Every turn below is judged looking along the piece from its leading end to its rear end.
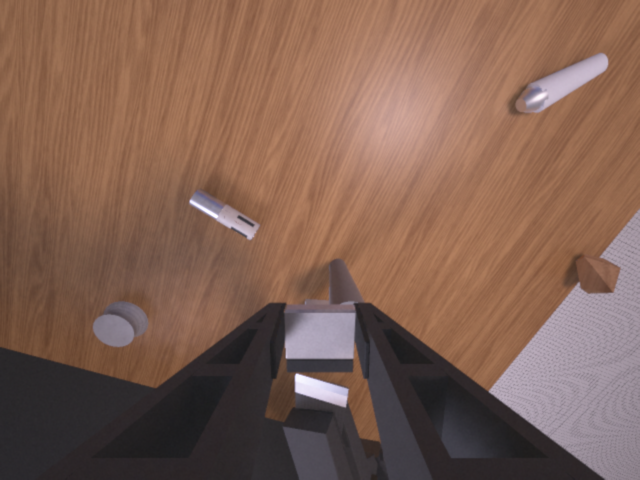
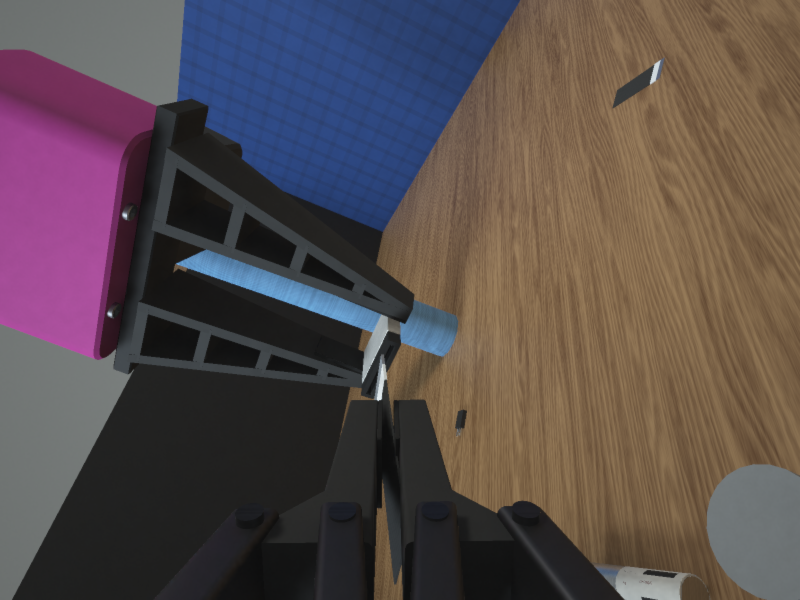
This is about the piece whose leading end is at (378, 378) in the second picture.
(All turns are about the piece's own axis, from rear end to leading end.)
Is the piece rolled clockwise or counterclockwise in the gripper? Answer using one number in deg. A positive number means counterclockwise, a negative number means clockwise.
6.8
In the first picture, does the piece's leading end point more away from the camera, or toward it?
Toward
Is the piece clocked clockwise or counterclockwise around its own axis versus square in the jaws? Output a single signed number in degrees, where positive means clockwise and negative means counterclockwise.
-6.8
